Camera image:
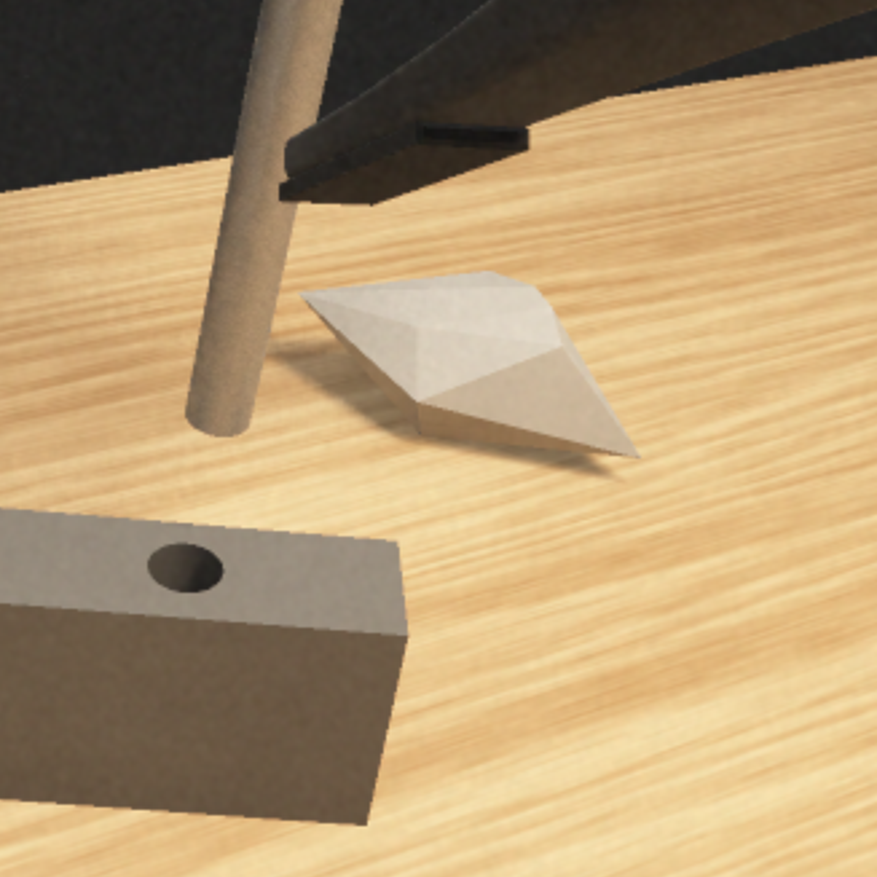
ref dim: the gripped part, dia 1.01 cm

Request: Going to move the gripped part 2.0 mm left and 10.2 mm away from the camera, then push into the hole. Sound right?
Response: Not yet. That move goes the wrong way. Swing the gripped part's upper end 3 degrees left, pivoting on its tip. Move the gripped part 2.0 mm left and 10.2 mm towards the camera. Then push it straight in.
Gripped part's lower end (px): x=217, y=416
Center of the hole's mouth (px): x=185, y=567
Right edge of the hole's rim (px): x=223, y=572
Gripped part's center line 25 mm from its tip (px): x=245, y=278
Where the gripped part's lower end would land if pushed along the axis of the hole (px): x=203, y=528
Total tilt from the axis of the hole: 4 degrees
